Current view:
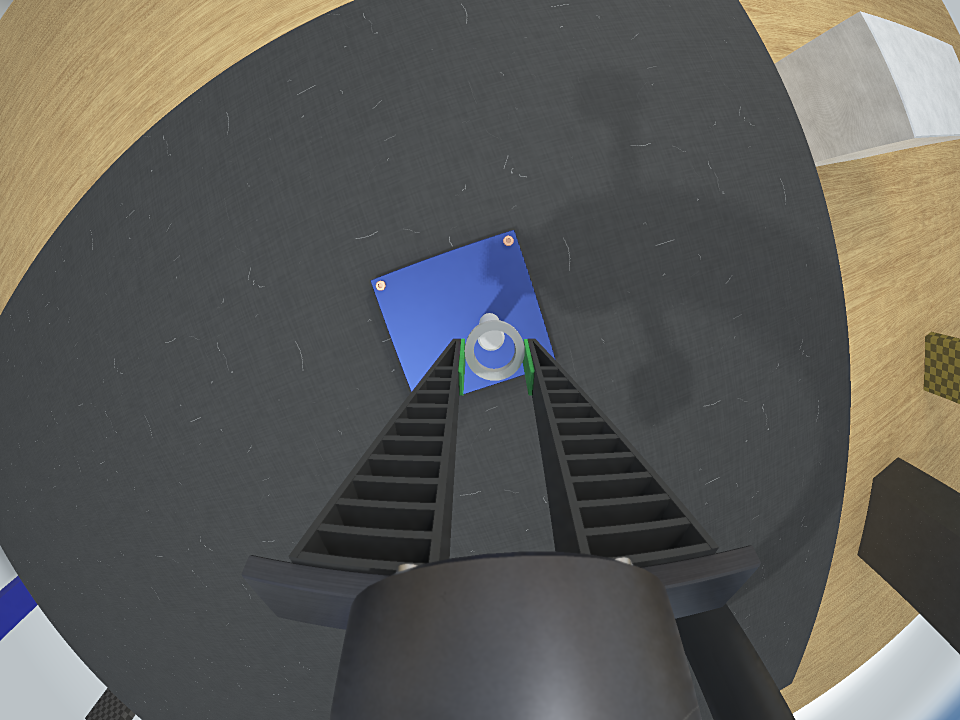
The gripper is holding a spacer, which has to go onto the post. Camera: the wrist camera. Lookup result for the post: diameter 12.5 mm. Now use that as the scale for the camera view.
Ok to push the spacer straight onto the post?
Yes. It's lined up and straight, so push it straight on.
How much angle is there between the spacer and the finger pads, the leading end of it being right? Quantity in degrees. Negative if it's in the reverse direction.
0
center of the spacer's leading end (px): (494, 348)
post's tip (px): (491, 337)
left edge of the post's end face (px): (479, 337)
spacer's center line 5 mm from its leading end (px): (494, 351)
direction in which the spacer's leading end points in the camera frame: [0.00, -0.21, 0.98]
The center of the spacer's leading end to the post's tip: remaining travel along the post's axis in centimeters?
Can't tell exactly when looking along the axis: roughly 1.70 to 3.60 cm. A side view would settle it.
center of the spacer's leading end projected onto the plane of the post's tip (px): (493, 340)
